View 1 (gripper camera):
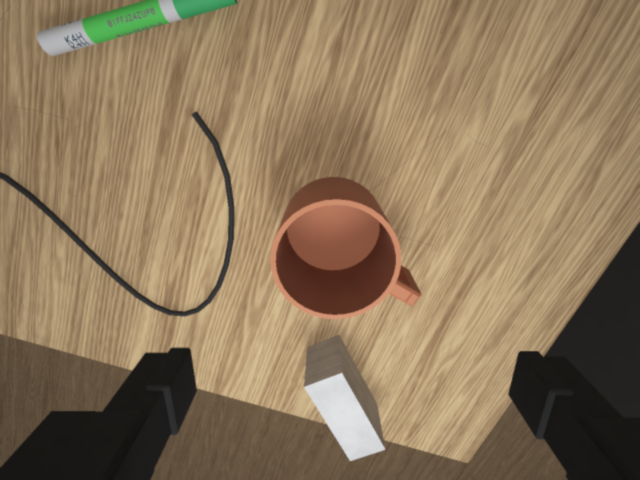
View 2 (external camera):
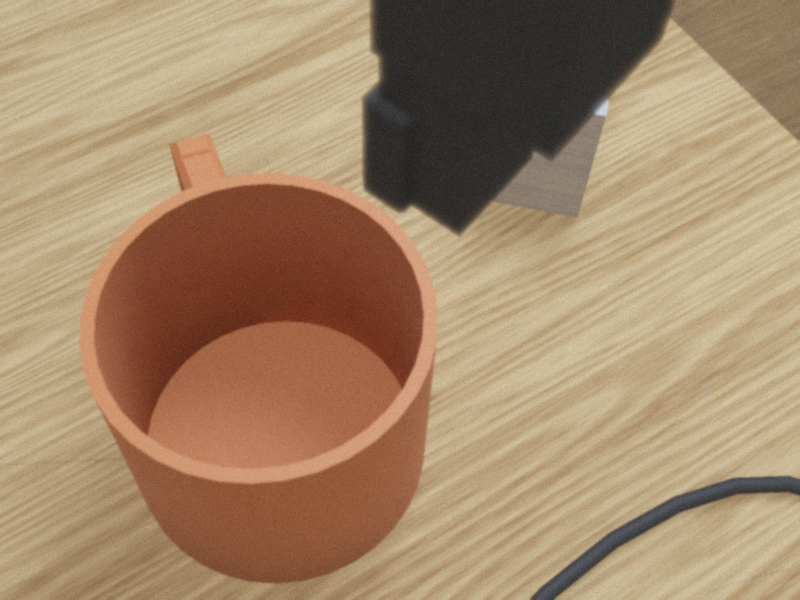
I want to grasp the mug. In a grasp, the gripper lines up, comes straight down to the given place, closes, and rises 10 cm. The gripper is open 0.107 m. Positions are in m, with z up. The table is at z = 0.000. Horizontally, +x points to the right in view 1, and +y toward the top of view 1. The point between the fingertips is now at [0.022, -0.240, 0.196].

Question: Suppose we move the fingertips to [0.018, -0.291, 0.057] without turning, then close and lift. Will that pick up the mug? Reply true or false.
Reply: false
